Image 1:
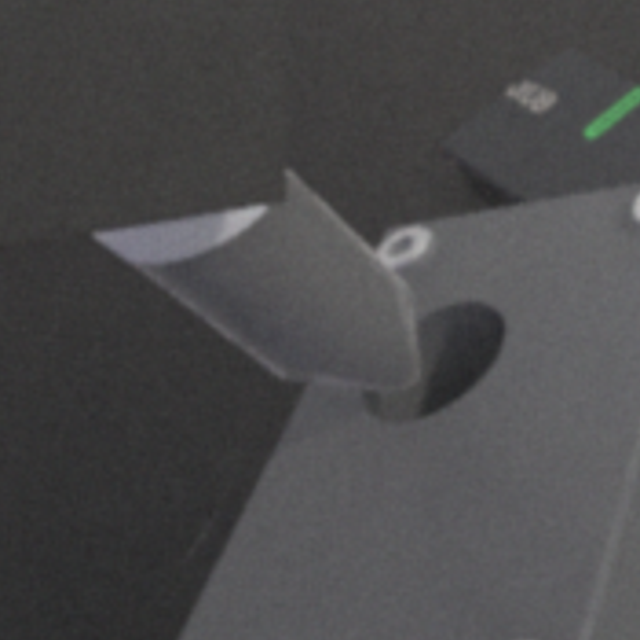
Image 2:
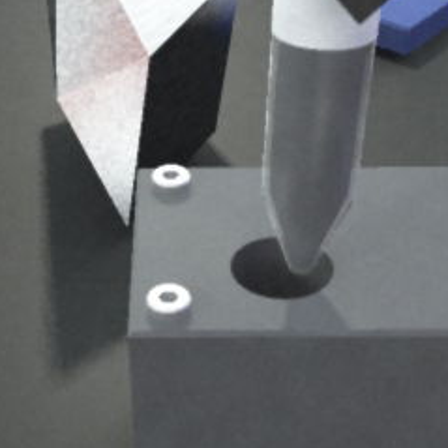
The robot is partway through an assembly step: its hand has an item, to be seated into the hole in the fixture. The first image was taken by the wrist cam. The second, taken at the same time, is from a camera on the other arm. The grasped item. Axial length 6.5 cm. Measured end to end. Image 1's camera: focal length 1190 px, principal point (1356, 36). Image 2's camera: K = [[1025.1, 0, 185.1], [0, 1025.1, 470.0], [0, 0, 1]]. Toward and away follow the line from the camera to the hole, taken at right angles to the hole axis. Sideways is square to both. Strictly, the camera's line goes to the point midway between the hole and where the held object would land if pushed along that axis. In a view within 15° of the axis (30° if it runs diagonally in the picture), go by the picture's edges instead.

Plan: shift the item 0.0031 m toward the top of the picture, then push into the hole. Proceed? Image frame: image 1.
No. Tilt the item's rear end 3° toward the bottom of the picture and 6° further from the camera, pivoting on its leading end. Then make that move, and push it straight in.
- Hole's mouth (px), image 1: (435, 360)
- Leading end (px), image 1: (403, 379)
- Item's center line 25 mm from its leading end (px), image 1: (254, 250)
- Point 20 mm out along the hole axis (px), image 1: (304, 260)
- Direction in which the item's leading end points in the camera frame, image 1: [-0.02, 0.69, 0.72]
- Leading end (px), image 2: (300, 268)
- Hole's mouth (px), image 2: (281, 267)
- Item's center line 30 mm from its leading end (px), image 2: (322, 53)
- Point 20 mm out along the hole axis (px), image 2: (291, 140)
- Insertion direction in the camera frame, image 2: [0.01, 0.67, 0.74]
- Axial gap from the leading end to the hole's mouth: 0.0010 m
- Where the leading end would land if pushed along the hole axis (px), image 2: (300, 274)
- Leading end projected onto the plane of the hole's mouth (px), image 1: (409, 383)
